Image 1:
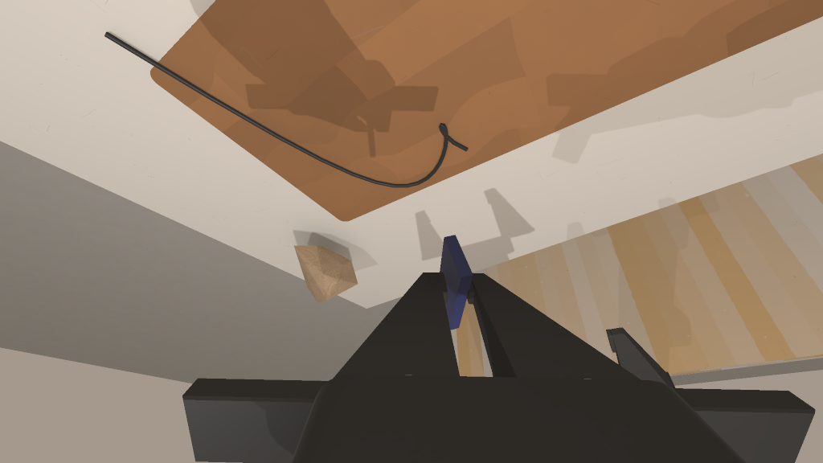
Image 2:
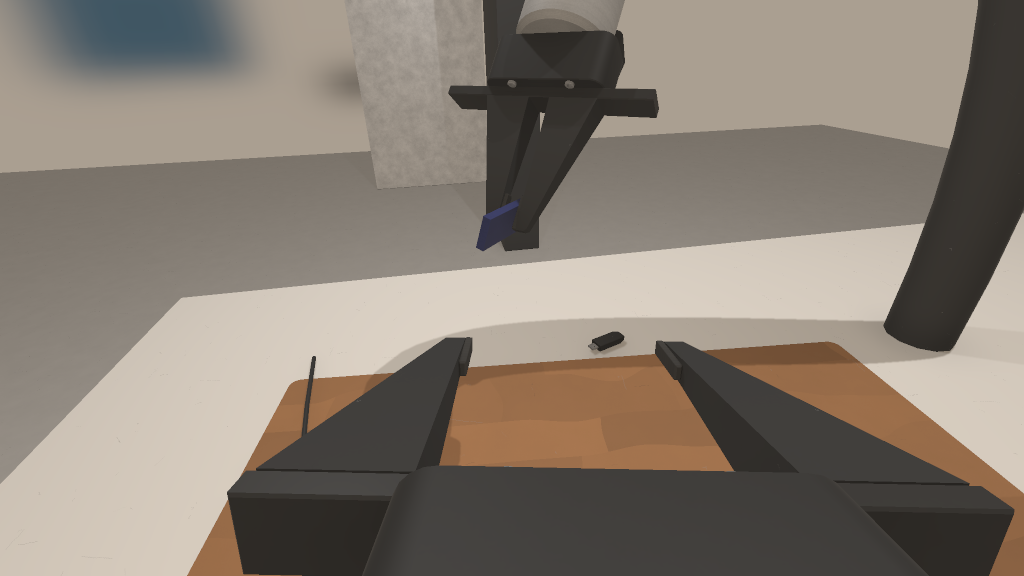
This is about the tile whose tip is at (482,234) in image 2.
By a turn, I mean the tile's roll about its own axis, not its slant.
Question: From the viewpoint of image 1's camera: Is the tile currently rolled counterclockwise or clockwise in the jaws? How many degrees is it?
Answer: counterclockwise, 16°
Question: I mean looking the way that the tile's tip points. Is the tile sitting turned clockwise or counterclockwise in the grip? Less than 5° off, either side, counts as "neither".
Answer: counterclockwise
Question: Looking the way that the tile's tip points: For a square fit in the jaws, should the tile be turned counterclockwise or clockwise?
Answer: clockwise
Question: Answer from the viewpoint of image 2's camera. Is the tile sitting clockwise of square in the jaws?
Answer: yes
